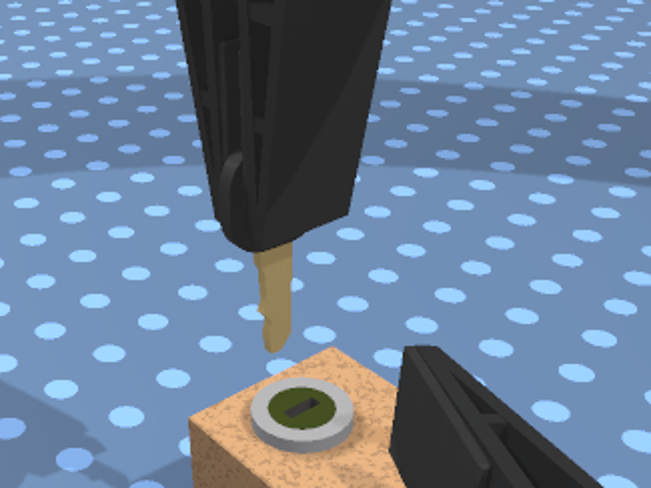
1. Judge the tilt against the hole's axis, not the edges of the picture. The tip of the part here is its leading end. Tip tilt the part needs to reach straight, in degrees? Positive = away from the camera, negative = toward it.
+4°

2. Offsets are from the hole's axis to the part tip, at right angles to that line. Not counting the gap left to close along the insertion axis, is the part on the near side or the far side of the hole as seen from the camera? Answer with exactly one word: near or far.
near

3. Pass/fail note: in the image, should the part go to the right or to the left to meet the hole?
To the right

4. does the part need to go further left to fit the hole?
no

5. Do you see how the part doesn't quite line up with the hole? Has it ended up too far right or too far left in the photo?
It's ended up too far left.
